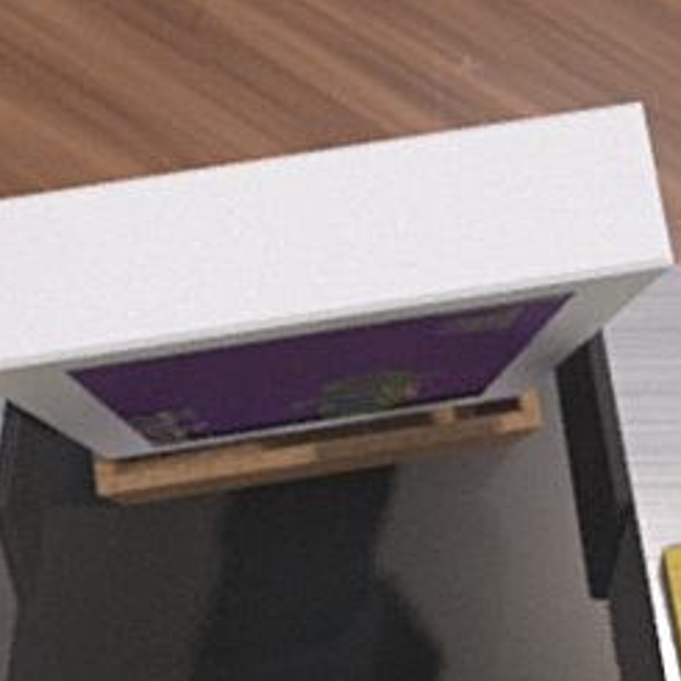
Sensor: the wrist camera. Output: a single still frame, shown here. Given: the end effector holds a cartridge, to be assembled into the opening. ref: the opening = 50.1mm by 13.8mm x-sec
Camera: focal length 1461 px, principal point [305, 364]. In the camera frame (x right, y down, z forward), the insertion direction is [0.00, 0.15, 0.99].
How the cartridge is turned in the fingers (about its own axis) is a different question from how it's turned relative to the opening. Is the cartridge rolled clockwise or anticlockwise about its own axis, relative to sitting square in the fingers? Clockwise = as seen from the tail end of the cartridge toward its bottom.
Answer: anticlockwise

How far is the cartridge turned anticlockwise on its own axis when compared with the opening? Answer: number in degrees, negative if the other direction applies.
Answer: 0

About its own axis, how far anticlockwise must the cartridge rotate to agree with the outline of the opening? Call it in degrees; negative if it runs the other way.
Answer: 0

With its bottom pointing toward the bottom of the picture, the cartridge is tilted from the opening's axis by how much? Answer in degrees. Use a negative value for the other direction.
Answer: 0

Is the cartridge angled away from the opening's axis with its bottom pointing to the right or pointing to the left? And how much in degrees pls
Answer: 0°

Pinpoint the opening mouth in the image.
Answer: [309, 387]

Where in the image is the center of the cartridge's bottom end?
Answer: [309, 377]

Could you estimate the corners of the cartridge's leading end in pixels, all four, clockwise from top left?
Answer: [101, 364], [503, 302], [519, 390], [113, 454]

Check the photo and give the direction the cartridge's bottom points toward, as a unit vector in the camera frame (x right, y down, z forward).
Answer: [0.00, 0.15, 0.99]

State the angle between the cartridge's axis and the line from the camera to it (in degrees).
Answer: 8

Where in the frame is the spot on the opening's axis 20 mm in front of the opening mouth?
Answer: [309, 362]

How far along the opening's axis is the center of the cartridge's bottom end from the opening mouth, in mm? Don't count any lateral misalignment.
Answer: Unclear from nearly end-on: about 0 to 19 mm. A look from the side would settle it.

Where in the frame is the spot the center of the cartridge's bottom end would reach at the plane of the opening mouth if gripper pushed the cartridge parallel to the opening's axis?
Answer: [310, 390]

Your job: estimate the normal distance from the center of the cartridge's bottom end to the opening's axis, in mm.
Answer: 0
